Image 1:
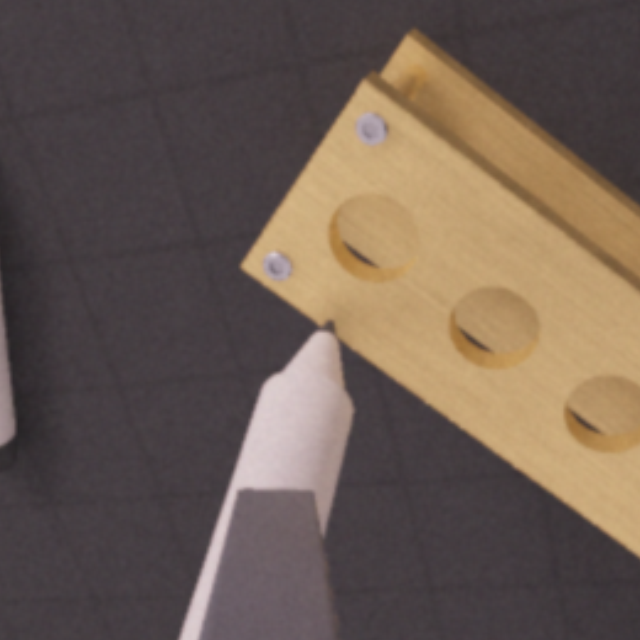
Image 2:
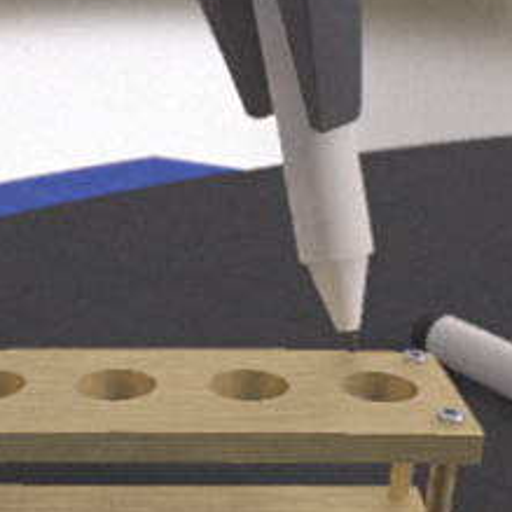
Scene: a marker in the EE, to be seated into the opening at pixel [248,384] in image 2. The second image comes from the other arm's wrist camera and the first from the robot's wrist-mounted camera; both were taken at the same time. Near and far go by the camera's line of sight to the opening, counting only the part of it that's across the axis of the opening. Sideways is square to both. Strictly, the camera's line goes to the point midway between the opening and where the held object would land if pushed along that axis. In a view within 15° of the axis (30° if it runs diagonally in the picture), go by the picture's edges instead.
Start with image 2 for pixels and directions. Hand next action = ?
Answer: Tilt the marker's rear end 12° right and 9° towards the camera, pivoting on its leading end. Move the marker 21.3 mm left and 21.7 mm towards the camera. Then guide it straight in.
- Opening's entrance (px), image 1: (494, 328)
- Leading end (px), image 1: (330, 322)
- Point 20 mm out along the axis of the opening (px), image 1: (477, 382)
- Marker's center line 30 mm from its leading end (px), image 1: (297, 439)
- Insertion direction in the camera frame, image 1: [0.21, -0.52, 0.82]
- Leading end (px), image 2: (351, 352)
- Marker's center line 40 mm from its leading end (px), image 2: (322, 173)
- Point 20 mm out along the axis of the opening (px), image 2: (252, 289)
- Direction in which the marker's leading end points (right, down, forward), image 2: [0.18, 0.93, 0.33]
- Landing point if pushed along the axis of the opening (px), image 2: (351, 354)
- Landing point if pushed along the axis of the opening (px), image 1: (330, 321)
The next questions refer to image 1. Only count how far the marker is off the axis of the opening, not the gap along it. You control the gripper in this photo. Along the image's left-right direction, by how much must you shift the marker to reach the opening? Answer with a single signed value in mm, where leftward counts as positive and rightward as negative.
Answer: -27.5 mm
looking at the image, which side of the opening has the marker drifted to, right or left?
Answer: left
